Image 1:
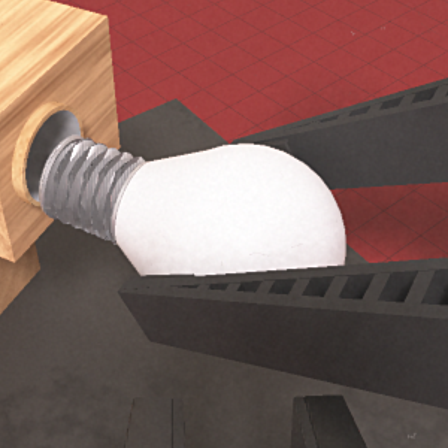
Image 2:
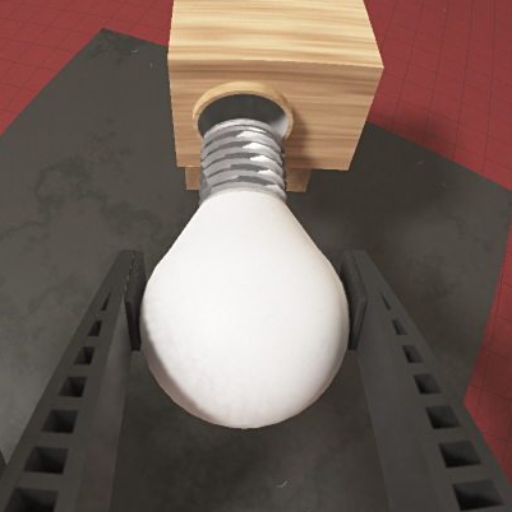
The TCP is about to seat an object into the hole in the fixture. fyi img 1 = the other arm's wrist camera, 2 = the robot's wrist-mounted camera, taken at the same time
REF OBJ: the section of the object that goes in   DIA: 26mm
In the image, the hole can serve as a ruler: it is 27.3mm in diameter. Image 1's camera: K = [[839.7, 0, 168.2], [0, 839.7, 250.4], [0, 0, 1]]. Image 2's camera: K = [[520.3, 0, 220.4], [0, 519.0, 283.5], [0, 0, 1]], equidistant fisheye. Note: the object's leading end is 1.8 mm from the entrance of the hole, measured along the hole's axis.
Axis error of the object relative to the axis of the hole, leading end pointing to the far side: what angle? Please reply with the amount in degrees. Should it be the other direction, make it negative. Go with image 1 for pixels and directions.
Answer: -1

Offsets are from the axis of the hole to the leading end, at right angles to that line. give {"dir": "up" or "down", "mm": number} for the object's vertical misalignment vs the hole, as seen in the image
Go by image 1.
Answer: {"dir": "down", "mm": 4.3}

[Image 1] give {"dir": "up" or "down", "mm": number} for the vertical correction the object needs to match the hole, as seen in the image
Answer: {"dir": "up", "mm": 4.3}

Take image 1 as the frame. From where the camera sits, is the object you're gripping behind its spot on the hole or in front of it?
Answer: Behind

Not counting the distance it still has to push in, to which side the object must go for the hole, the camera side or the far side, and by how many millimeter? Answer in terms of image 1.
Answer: To the camera side, 4.8 mm.
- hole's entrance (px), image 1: (54, 156)
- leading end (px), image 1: (62, 175)
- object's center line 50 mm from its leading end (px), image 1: (215, 235)
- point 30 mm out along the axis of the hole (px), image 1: (144, 188)
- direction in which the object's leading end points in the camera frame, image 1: [-0.87, -0.35, 0.34]
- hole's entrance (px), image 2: (242, 125)
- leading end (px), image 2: (242, 143)
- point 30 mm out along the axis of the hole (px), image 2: (245, 208)
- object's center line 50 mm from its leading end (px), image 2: (244, 294)
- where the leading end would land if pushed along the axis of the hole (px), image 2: (242, 138)
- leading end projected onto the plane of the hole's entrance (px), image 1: (57, 173)

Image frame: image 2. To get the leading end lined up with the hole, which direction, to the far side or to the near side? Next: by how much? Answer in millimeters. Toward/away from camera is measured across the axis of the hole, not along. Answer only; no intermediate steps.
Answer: near side, 6.5 mm

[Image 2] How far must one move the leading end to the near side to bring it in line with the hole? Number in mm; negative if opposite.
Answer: 6.5
